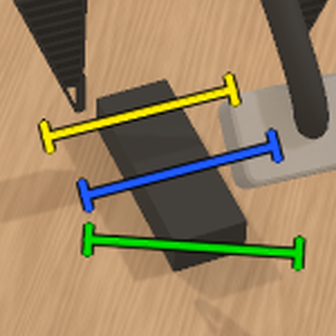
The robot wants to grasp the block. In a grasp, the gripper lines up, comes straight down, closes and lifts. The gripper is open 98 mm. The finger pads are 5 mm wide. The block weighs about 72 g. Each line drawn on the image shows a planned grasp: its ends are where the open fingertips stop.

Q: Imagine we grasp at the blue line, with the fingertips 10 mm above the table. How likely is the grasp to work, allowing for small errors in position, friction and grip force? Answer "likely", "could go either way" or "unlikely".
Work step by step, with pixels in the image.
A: Open fingertips: [85, 195] and [274, 145]
Way in: clear.
The fingers overlap it by 11 mm from their tips.
Width at the pads: 36 mm
Once gripped, the pads press on it head-on.
Weight: about 72 g
Center of mass: [169, 173], 0 mm horizontally from the middle of where it's gripped
The pads can hold that.
Answer: likely
